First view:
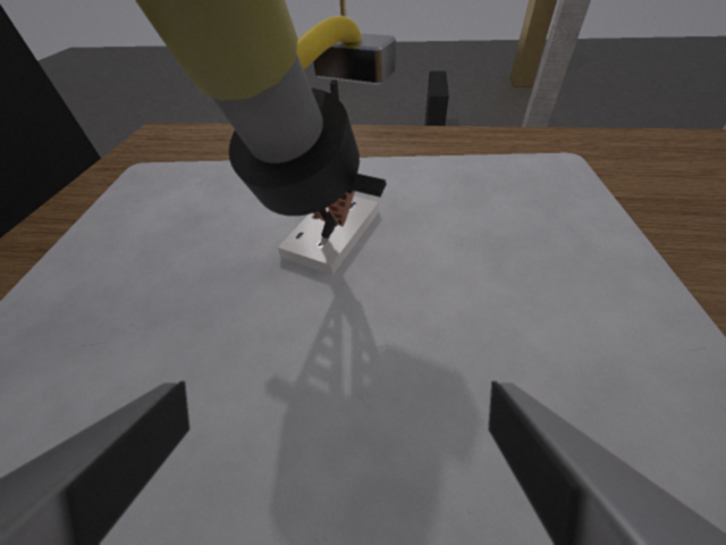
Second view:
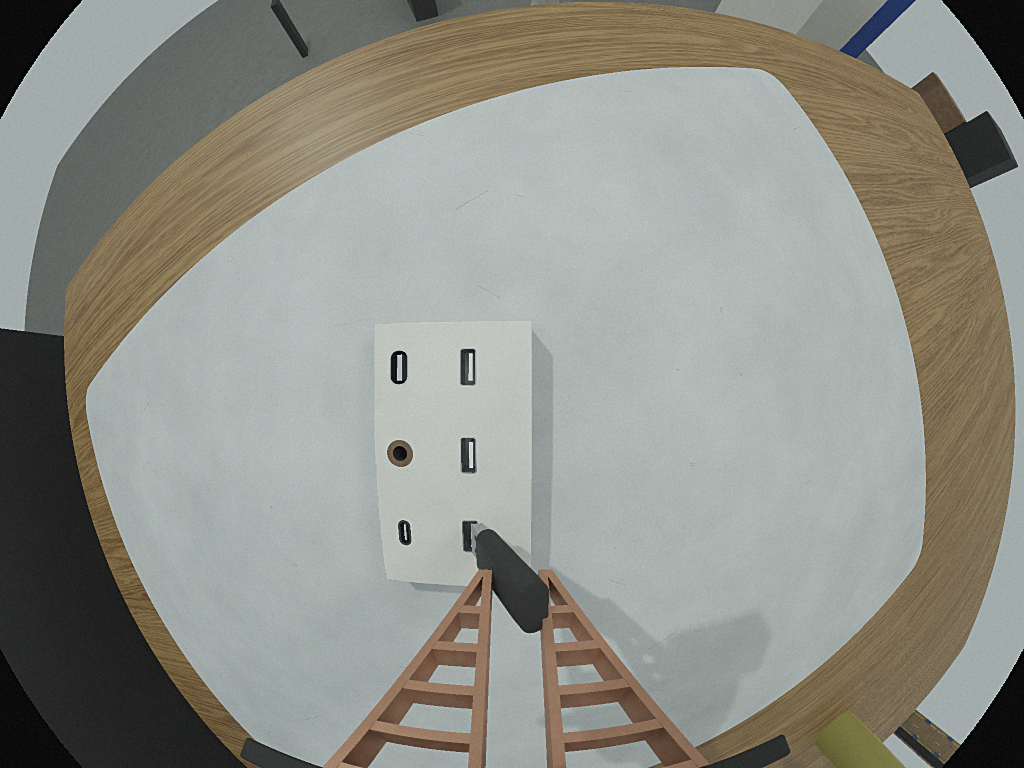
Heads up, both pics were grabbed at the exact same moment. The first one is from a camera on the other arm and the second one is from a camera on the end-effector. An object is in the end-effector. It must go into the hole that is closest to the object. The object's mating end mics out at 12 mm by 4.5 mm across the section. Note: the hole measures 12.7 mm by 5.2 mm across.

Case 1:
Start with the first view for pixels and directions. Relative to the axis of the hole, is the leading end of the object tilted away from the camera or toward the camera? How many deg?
12 degrees away
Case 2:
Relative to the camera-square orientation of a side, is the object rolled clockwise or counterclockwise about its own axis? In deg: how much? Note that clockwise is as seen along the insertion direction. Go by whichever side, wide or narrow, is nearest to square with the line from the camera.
Hard to tell from this view: somewhere between 21 degrees clockwise and 11 degrees counterclockwise. I'd look again from closer, or from another side.
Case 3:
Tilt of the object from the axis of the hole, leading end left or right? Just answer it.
Left
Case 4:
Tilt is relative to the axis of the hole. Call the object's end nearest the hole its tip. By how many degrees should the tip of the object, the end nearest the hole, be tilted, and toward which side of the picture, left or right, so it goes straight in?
18° to the right
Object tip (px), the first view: x=324, y=241
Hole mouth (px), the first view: x=322, y=242
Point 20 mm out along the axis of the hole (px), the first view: x=319, y=226
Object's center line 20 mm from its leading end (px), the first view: x=329, y=227
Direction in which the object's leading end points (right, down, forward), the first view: [-0.29, 0.55, 0.78]
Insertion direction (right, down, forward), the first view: [0.04, 0.68, 0.73]
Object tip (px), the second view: x=477, y=538
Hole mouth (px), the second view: x=470, y=536
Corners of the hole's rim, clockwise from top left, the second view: x=462, y=521, x=476, y=521, x=477, y=551, x=464, y=551
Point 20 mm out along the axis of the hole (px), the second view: x=463, y=560
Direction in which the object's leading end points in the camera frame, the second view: [-0.36, 0.04, 0.93]
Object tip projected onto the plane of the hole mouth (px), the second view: x=477, y=535
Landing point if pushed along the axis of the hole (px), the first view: x=325, y=242
